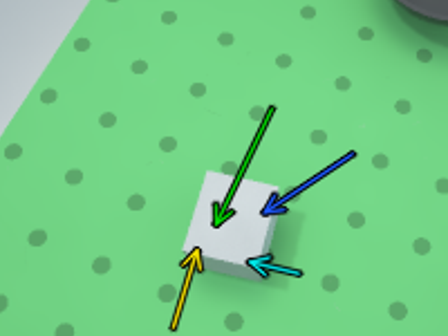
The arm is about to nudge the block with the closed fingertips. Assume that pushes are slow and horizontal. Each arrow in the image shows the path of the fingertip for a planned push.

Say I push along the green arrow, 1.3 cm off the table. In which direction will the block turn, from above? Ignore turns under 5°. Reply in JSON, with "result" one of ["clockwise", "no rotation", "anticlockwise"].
{"result": "anticlockwise"}

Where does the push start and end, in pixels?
From [272, 108] to [216, 224]
